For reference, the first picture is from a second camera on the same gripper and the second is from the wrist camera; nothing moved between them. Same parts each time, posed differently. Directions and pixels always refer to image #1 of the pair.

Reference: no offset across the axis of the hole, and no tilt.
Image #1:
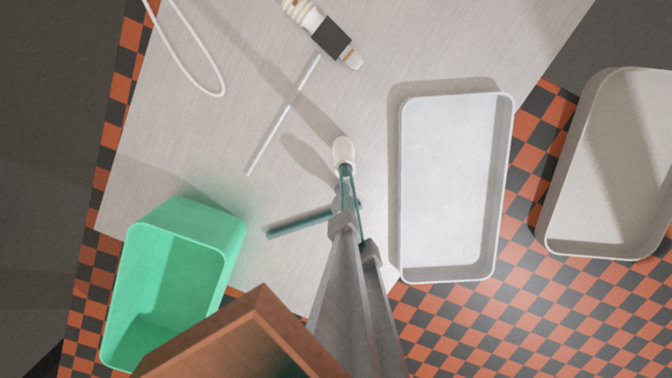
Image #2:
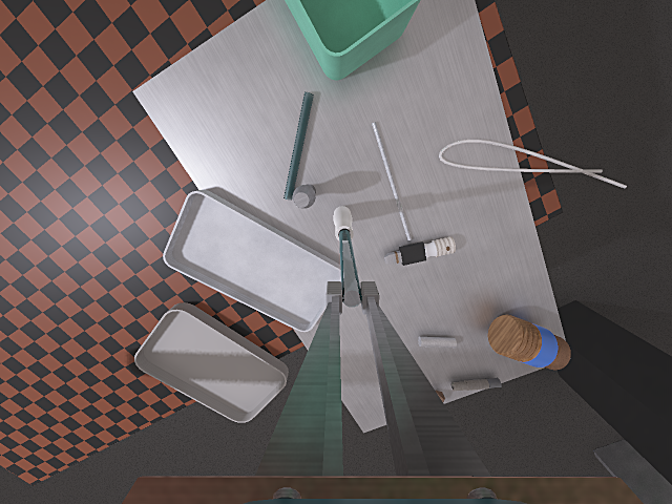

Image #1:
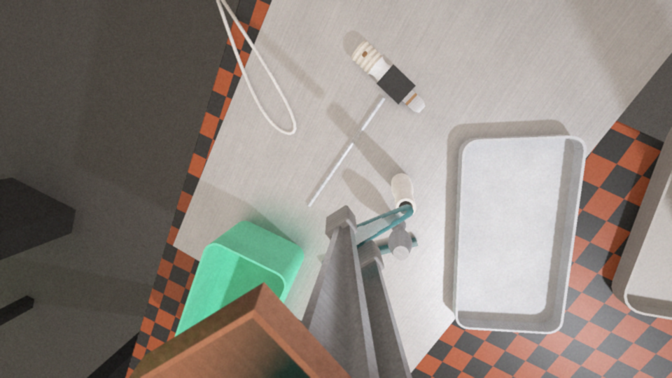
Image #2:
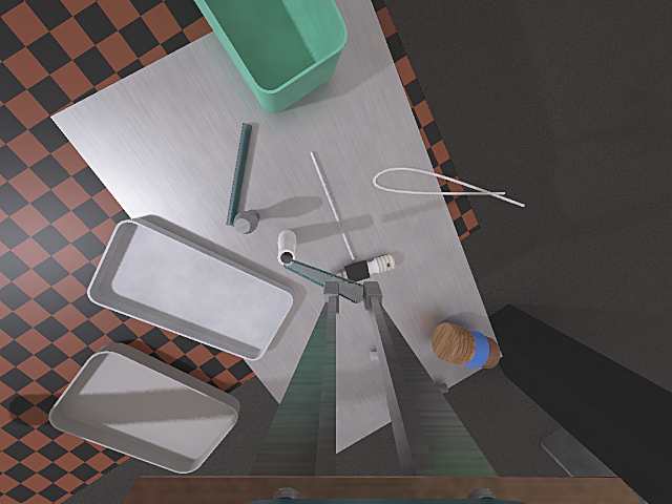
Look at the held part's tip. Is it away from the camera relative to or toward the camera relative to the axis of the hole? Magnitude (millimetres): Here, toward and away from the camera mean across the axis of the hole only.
Toward, 2.4 mm
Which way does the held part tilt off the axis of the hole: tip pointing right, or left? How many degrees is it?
Right, 14°
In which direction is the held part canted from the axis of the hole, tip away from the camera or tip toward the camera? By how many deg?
Away, 14°
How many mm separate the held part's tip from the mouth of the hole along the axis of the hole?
Hard to tell at this size: probably 10 to 38 mm. A closer look would help.

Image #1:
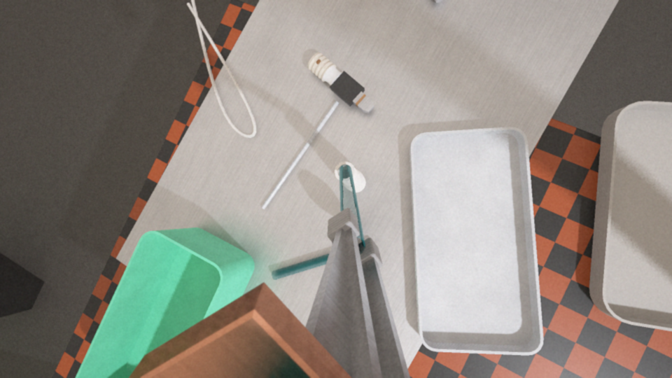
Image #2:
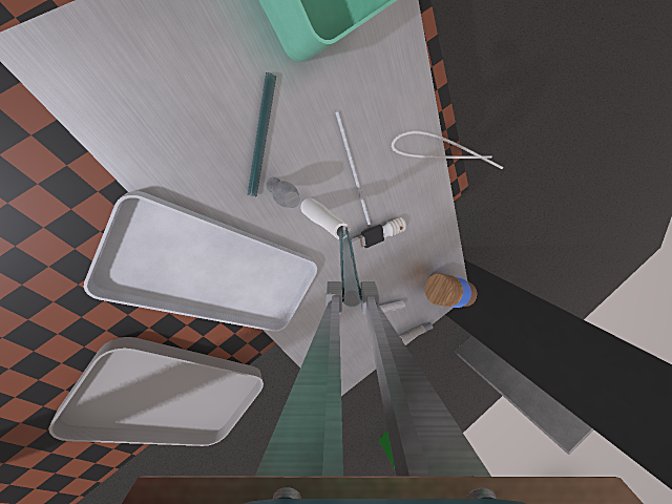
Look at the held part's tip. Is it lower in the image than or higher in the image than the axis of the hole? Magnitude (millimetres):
Lower, 0.1 mm
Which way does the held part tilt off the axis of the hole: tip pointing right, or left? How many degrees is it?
Left, 8°
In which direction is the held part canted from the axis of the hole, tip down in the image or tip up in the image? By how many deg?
Up, 24°
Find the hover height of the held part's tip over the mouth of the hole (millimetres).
7.1 mm

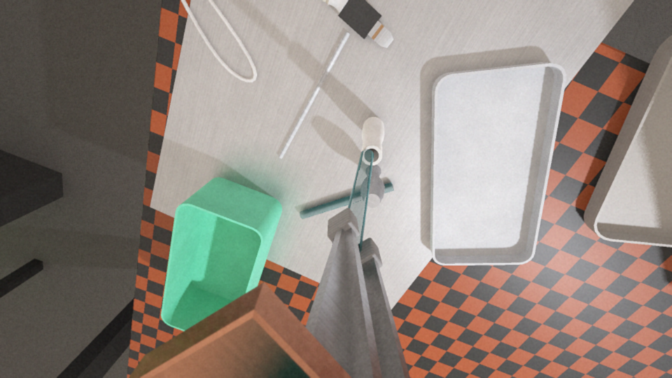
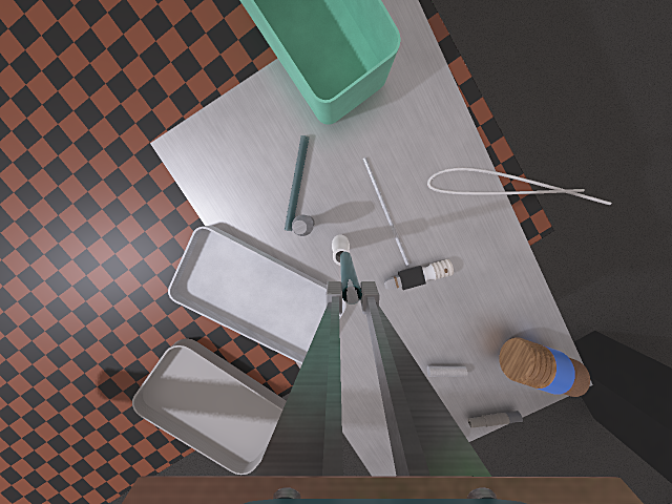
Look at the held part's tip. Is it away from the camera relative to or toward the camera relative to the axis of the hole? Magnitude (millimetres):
Toward, 2.2 mm
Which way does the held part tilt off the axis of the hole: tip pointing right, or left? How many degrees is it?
Right, 2°
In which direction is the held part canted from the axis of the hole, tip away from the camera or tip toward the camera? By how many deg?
Toward, 1°
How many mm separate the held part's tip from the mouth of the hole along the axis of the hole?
Hard to tell at this size: probably 1 to 27 mm. A closer look would help.

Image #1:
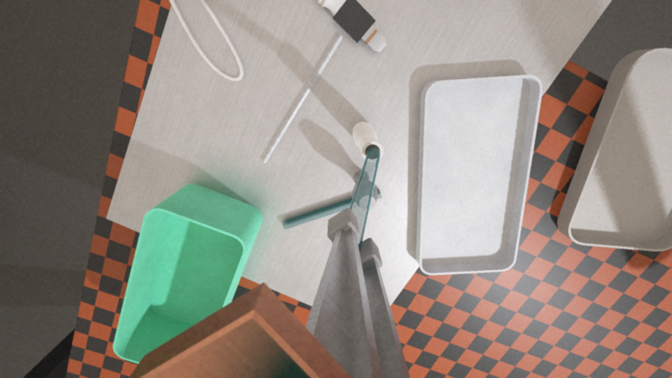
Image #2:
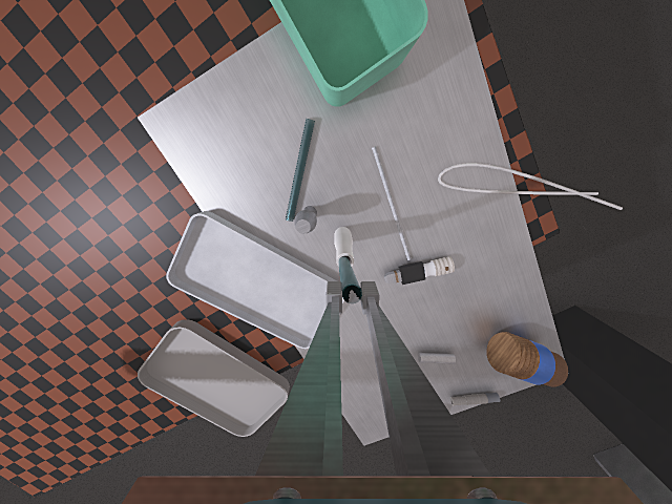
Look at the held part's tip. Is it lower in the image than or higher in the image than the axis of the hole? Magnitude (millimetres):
Lower, 1.3 mm
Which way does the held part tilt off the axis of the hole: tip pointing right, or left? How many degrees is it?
Right, 11°
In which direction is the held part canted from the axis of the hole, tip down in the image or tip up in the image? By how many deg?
Up, 7°
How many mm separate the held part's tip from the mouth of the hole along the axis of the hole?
Hard to tell at this size: probably 0 to 21 mm. A closer look would help.

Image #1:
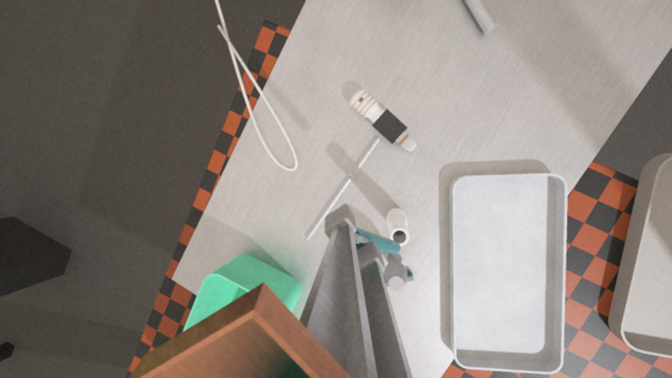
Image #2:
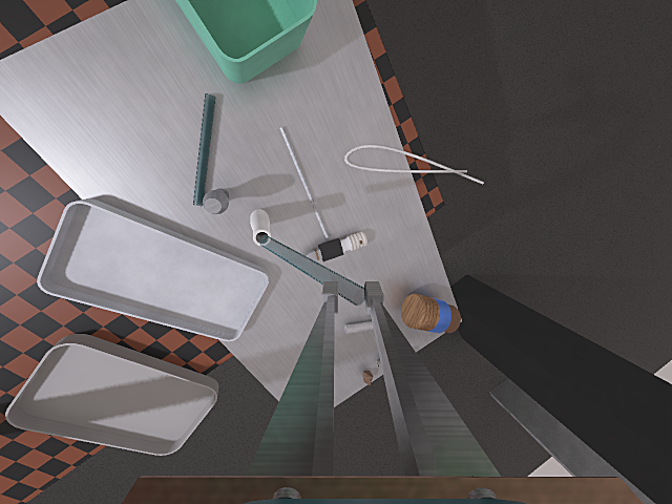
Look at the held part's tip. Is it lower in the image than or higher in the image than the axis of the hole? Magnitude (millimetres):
Lower, 1.1 mm
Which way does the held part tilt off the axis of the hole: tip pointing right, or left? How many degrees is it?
Right, 11°
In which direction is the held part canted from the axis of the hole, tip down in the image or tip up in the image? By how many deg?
Down, 17°
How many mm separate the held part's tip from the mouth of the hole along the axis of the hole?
Hard to tell at this size: probably 24 to 54 mm. A closer look would help.
